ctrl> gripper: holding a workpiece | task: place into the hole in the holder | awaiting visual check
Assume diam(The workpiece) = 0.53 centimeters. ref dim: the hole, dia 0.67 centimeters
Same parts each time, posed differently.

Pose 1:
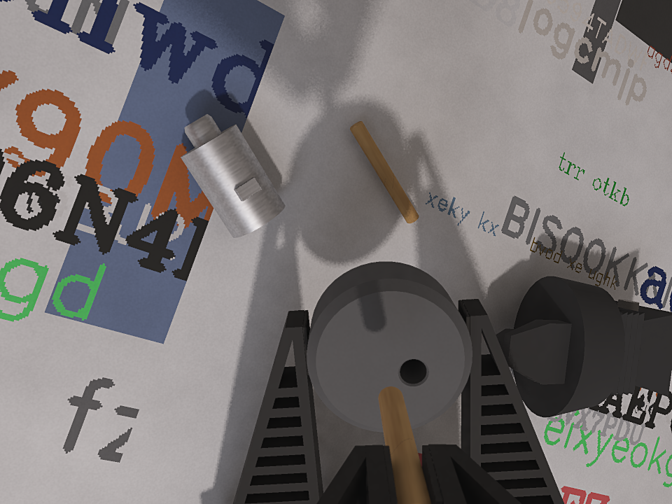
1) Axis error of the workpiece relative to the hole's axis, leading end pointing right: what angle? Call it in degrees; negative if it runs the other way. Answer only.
-1
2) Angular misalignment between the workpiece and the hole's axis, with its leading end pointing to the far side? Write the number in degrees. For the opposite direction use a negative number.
5
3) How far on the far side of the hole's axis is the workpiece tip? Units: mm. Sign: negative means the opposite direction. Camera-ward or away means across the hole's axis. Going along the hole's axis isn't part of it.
-4.6
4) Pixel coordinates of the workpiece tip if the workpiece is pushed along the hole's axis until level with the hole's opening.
(384,361)
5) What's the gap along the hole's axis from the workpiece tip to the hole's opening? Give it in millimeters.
18.6 mm

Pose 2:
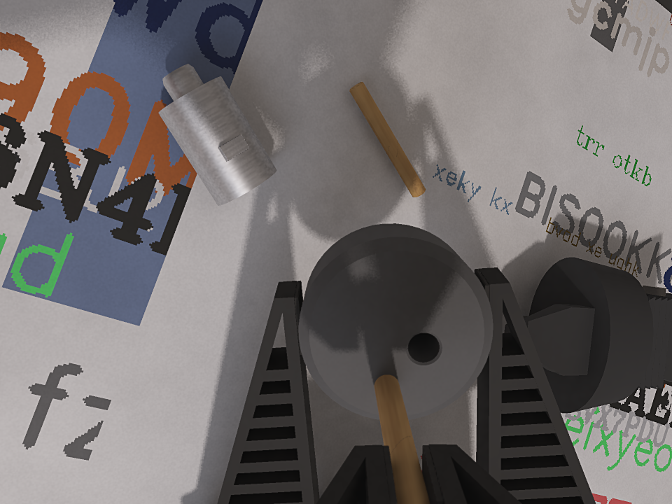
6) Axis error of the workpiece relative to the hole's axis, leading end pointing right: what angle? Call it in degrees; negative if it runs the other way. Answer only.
-1
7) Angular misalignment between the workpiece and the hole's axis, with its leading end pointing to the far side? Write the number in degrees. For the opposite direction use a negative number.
-2
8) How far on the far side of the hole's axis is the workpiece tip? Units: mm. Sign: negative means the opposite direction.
5.9
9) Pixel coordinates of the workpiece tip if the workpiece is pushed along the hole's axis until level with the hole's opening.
(386,384)
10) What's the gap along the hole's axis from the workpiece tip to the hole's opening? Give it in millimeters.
0.3 mm

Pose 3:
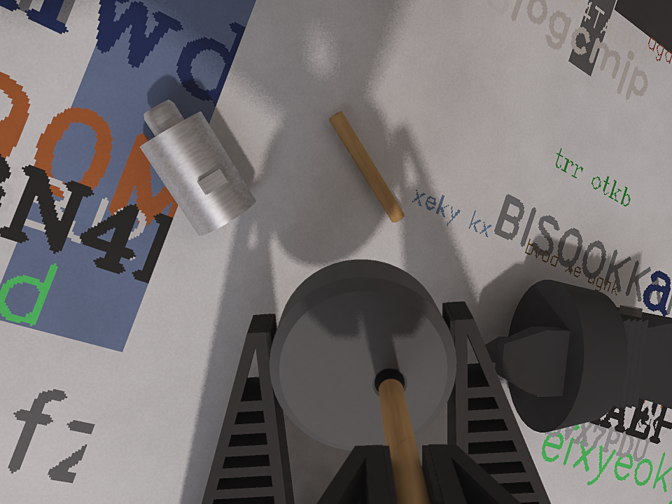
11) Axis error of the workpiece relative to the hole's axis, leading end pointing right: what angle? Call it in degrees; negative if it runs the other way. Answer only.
0
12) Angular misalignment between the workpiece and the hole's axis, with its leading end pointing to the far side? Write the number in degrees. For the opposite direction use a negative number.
0
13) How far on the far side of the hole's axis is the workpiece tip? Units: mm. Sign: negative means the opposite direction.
0.0
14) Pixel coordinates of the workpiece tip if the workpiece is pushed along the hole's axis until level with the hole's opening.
(389,383)
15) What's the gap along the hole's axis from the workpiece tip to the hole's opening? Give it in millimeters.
2.9 mm

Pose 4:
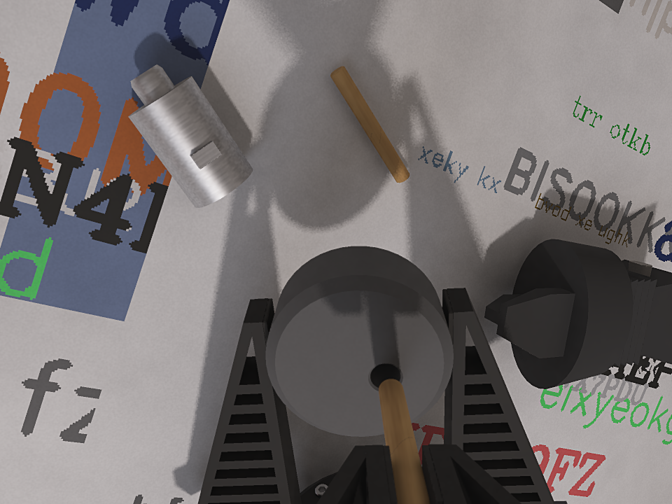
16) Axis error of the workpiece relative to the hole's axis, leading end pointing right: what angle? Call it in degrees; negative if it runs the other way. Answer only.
-2
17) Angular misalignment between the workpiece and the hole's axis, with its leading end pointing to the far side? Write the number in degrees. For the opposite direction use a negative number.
9
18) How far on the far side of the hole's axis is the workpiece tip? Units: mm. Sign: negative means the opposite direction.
0.8
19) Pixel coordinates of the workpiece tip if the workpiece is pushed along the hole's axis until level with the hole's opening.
(389,380)
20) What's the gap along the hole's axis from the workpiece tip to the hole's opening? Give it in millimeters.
3.3 mm

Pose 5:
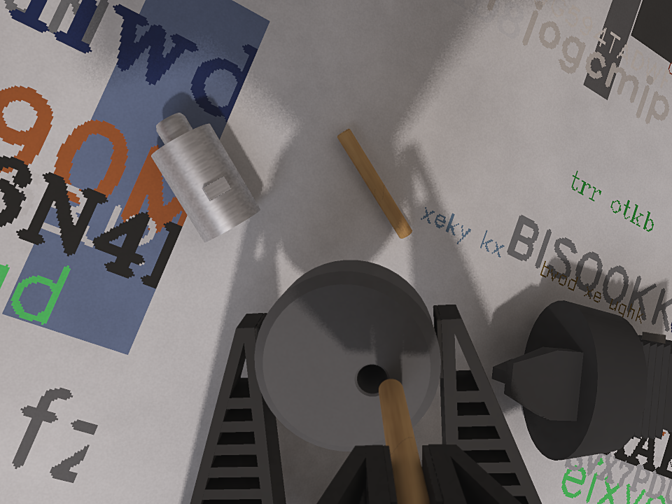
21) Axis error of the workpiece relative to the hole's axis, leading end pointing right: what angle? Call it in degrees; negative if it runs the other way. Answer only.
-5
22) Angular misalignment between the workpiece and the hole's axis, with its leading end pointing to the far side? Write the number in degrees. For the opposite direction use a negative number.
-5
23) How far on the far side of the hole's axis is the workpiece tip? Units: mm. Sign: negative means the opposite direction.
1.2
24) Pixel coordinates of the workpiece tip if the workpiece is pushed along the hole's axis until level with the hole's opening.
(390,386)
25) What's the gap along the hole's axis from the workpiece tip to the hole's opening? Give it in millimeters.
2.0 mm

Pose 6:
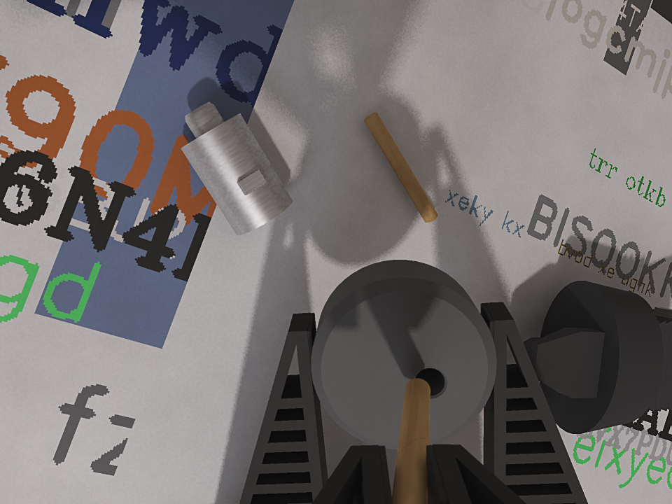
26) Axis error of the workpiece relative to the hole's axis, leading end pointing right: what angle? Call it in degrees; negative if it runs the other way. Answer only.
7
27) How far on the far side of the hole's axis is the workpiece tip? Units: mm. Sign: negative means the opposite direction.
-1.6
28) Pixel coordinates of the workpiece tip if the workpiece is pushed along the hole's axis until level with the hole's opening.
(415,379)
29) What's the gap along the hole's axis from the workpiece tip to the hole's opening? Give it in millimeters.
4.7 mm

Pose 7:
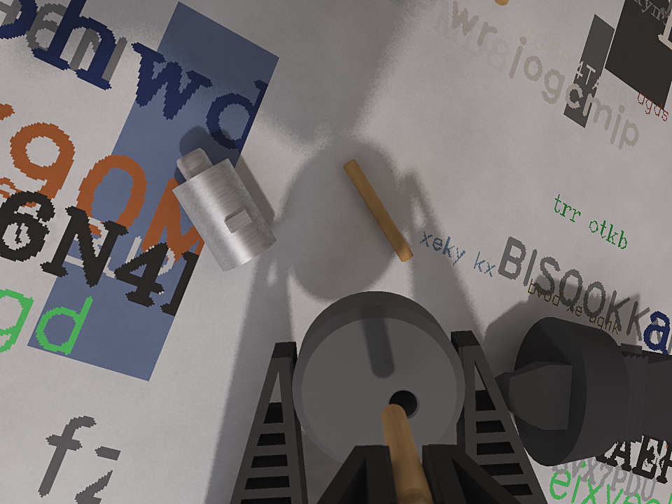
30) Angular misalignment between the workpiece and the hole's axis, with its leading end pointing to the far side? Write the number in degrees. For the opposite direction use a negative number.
7
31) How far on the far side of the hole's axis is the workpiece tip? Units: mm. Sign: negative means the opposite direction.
-3.0
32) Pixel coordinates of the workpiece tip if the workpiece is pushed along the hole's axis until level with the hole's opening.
(389,394)
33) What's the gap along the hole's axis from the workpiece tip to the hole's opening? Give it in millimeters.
11.9 mm

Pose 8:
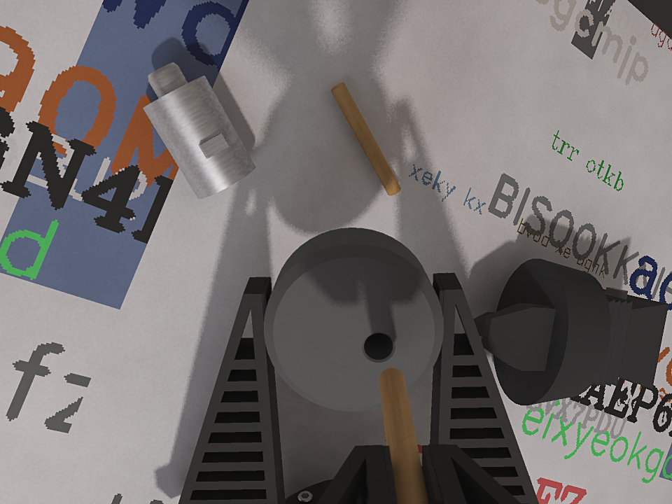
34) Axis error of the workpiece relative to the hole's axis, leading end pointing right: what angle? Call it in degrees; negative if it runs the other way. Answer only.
1
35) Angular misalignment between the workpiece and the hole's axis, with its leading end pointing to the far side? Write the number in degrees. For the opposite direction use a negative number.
-3
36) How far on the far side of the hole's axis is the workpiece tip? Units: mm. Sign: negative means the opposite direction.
2.9
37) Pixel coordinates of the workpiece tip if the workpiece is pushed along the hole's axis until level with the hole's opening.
(387,357)
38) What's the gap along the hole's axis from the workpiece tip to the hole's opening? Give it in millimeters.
9.7 mm
